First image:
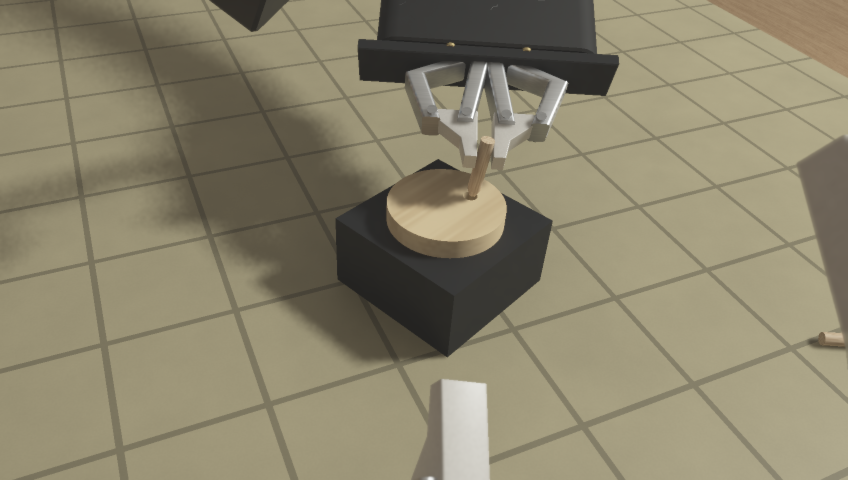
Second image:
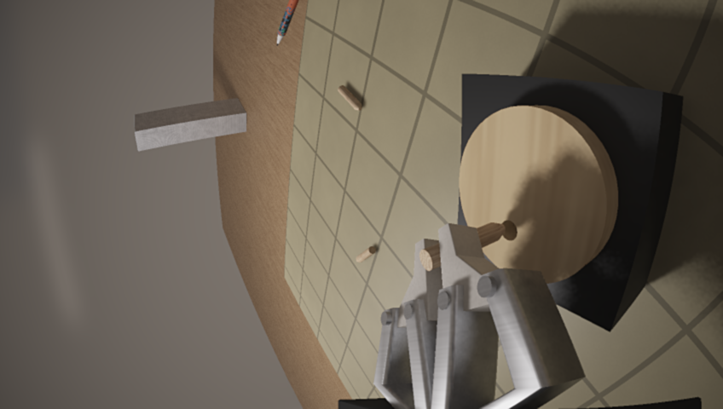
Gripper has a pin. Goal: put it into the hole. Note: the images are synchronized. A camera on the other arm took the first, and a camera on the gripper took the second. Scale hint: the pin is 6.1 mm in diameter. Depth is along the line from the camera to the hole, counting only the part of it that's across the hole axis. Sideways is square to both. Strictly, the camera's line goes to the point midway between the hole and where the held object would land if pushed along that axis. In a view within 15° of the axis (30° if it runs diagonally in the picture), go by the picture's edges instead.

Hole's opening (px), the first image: x=470, y=195
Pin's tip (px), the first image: x=472, y=194
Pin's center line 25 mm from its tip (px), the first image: x=485, y=148
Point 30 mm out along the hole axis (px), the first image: x=477, y=139
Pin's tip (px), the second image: x=502, y=228
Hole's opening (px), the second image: x=508, y=230
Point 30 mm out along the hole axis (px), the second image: x=439, y=260
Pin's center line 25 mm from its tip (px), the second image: x=438, y=255
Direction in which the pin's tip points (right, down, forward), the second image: [0.89, -0.26, 0.37]
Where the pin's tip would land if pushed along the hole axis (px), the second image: x=505, y=226
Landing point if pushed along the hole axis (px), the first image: x=471, y=198

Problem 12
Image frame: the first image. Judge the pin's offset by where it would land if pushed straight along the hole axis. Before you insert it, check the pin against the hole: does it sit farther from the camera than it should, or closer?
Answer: Closer

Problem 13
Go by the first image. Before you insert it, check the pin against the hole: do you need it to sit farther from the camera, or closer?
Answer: Farther

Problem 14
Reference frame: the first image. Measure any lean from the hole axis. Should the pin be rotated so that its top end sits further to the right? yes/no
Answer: no

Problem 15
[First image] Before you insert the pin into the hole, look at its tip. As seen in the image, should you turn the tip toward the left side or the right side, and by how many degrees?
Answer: The right side, 8 degrees

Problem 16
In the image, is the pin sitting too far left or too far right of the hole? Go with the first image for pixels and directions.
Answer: Right

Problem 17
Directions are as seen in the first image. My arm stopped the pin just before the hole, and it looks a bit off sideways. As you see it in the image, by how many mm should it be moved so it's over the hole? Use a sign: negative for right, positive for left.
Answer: +0.7 mm

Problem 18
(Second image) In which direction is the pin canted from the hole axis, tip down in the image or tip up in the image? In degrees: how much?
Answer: 0 degrees
